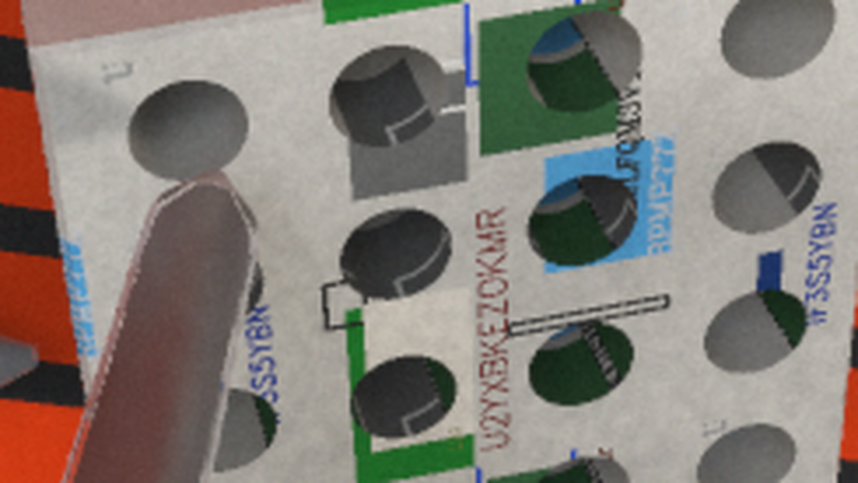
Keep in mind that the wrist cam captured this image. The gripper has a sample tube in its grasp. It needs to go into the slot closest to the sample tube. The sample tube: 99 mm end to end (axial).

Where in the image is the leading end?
(215, 181)

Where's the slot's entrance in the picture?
(188, 131)

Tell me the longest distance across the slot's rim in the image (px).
123 px

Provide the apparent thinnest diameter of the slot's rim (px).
99 px

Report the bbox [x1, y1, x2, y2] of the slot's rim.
[127, 79, 248, 181]

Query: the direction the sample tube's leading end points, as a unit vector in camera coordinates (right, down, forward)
[0.15, -0.38, 0.91]

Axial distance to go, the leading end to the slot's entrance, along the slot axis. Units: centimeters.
0.90 cm

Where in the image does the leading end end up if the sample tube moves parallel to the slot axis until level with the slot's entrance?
(199, 126)

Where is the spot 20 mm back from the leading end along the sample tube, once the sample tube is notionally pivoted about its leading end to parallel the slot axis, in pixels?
(257, 323)

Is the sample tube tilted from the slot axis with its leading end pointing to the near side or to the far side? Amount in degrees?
far side, 11 degrees

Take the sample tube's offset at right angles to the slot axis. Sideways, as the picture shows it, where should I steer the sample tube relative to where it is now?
Further left

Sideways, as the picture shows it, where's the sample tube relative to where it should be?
Too far right

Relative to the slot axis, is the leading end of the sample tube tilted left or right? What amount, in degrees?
right, 15 degrees

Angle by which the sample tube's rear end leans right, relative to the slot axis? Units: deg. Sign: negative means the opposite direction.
-15

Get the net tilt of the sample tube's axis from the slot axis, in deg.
19 degrees
